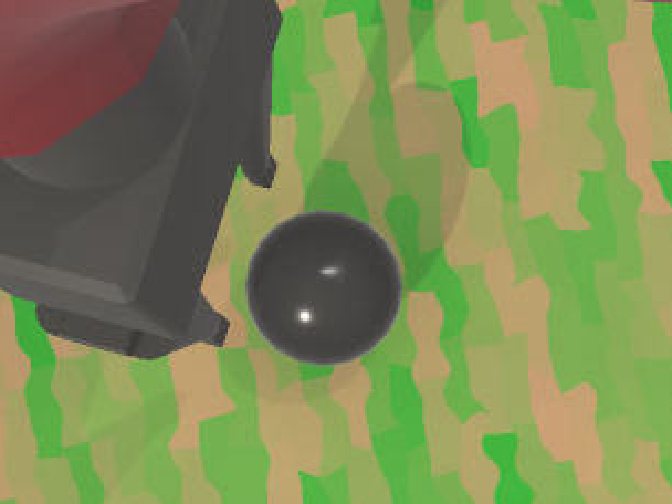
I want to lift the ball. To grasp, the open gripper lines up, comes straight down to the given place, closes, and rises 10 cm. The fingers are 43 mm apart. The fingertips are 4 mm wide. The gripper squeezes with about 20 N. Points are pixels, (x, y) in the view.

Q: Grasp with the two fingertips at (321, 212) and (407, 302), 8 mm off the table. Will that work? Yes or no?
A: No
